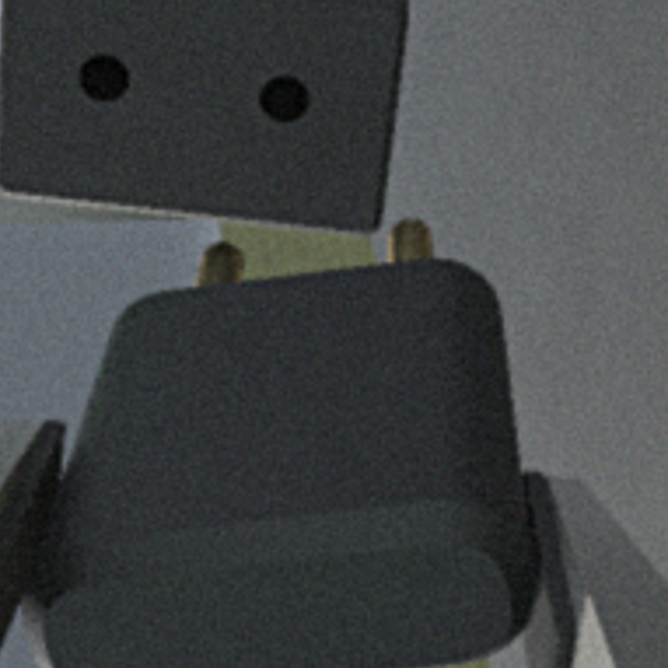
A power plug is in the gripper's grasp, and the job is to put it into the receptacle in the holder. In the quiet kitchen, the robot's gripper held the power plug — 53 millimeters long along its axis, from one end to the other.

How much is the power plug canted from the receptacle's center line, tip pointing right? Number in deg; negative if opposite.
-1
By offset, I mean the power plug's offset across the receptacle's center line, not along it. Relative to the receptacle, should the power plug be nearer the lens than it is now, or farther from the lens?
Nearer
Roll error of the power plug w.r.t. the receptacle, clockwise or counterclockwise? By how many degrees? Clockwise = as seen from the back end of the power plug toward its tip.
15 degrees counterclockwise
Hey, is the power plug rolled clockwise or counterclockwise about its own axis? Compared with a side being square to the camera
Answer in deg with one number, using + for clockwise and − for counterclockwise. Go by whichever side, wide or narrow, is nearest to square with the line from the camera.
-14
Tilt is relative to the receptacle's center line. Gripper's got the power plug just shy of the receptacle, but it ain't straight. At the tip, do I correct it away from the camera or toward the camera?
Away
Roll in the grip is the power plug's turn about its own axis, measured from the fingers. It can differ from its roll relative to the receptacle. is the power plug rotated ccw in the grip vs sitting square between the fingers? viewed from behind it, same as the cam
yes
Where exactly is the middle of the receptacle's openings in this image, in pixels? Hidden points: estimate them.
[194, 88]
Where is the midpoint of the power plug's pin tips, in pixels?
[316, 246]
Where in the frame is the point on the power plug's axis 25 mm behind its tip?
[301, 388]
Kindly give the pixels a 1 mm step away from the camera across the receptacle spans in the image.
8.9
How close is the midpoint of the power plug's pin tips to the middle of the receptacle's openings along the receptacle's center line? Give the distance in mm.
11.3 mm
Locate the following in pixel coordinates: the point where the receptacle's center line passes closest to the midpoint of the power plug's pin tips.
[179, 127]
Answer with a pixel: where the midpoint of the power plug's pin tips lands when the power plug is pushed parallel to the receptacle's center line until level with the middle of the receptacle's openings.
[322, 200]
